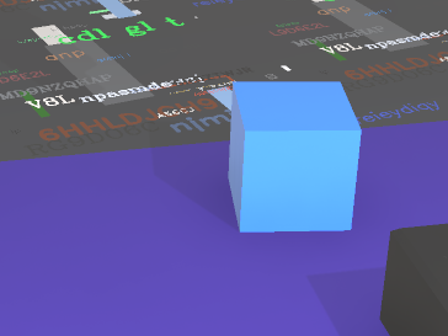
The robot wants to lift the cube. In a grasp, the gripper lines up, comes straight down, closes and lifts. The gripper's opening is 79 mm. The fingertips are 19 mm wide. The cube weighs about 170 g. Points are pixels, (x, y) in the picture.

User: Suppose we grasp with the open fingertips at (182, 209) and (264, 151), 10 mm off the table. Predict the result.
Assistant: It slips out as the fingers close.
